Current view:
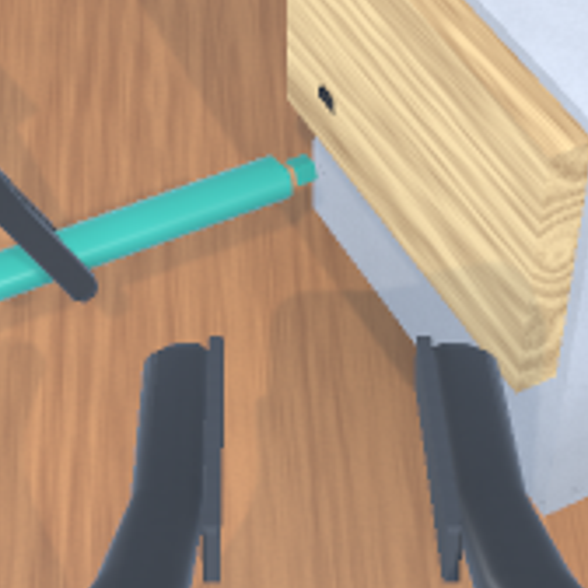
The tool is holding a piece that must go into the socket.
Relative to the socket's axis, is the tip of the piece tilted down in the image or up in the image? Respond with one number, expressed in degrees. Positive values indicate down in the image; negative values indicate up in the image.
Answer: +1
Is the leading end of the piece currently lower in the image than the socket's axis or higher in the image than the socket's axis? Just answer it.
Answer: lower
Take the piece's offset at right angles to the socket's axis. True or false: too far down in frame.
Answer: True
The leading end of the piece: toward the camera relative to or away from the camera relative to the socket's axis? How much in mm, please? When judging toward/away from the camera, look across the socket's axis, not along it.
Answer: 2.6 mm away
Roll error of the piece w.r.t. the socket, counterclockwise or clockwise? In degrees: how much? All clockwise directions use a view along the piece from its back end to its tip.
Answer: Unclear from this view: probably between 13 degrees clockwise and 39 degrees counterclockwise. I'd look again from closer, or from another side.
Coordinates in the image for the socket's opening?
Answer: (326, 98)
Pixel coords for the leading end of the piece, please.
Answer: (310, 165)
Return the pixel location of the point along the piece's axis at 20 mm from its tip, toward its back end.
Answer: (183, 210)
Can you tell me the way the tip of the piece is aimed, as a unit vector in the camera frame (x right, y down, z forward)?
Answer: [0.90, -0.30, 0.32]
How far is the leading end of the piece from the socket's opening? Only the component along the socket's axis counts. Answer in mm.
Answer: 4.9 mm
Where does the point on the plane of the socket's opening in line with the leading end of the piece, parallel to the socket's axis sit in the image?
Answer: (340, 154)
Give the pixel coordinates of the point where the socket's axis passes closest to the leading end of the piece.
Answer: (296, 108)
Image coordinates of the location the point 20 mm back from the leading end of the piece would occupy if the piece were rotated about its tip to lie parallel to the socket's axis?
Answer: (183, 212)
